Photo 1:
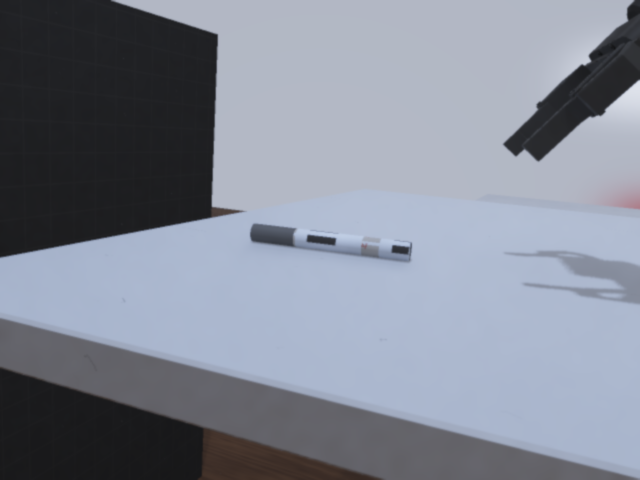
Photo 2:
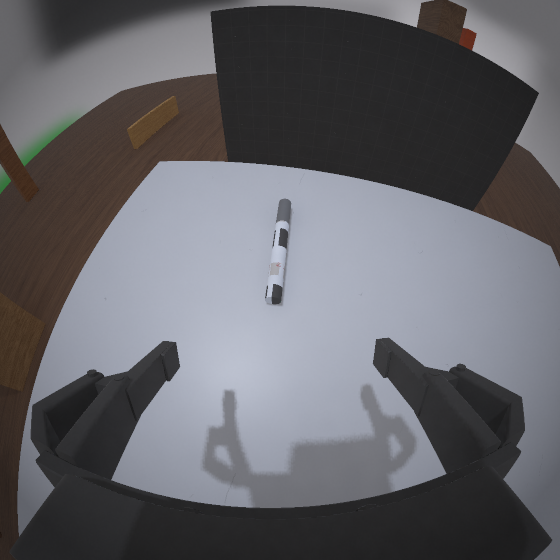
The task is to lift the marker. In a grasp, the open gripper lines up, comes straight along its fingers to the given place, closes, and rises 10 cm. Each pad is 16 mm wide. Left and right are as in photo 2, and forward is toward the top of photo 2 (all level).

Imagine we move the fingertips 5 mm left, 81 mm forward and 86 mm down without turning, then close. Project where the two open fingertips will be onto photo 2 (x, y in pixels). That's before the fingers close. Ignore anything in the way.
(217, 295) and (326, 294)

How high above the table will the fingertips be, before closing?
10 mm

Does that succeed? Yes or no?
Yes

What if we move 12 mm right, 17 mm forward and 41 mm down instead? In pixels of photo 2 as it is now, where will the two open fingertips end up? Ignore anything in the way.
(217, 346) and (366, 343)

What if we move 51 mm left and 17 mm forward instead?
(113, 320) and (282, 324)

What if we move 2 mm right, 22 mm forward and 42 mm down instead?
(205, 340) and (352, 337)

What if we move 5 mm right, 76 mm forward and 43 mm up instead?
(189, 196) and (381, 196)

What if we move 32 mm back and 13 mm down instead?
(181, 411) and (371, 408)

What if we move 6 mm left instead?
(168, 353) and (363, 352)

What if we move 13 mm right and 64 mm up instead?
(145, 306) and (463, 299)

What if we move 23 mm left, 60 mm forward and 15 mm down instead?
(171, 276) and (322, 273)
